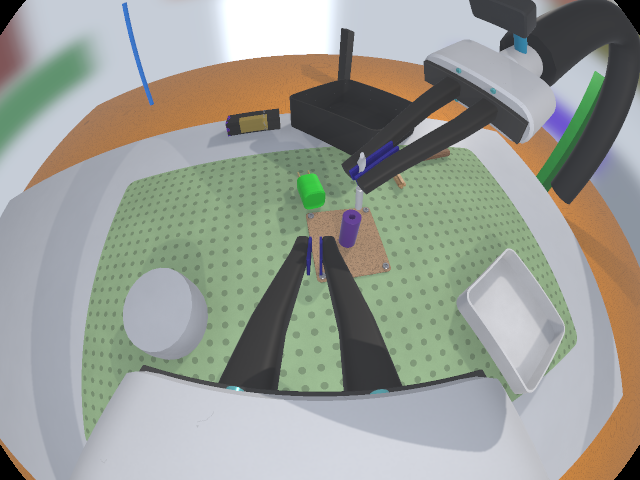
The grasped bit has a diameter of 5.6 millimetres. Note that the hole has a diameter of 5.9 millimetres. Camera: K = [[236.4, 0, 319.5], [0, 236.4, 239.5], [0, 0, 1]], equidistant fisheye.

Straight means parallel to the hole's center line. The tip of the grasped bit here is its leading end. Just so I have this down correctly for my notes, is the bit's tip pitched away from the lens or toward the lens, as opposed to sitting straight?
Away

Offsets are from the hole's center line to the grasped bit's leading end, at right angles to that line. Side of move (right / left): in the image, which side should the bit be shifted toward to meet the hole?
Left

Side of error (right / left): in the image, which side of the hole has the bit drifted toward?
Right

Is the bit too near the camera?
Yes

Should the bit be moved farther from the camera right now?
Yes

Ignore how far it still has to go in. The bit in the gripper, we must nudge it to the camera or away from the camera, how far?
Away from the camera, 6 mm.

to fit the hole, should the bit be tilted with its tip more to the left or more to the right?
left

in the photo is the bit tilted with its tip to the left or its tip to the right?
right
